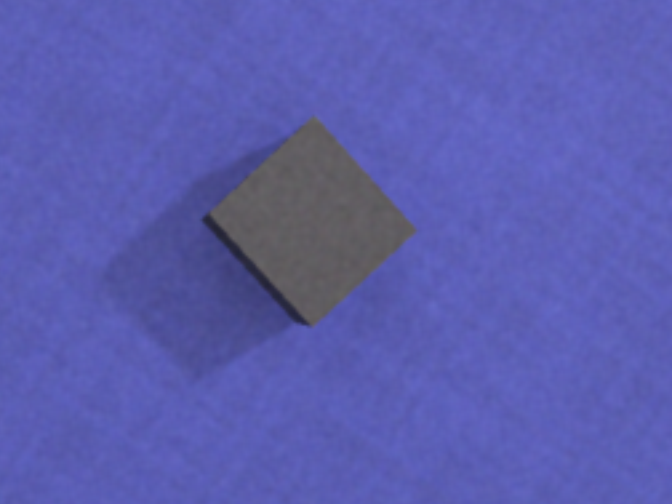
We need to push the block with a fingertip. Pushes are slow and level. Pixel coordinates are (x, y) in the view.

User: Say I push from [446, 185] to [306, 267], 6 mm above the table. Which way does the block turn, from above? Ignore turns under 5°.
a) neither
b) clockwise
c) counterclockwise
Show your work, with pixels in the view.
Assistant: In the view, it goes mostly left.
The center of mass is at [304, 224]. Projected to the push's height, it's at [299, 226].
The push's line passes below the center of mass.
Pushing left, below the center of mass, turns it clockwise.
Answer: b
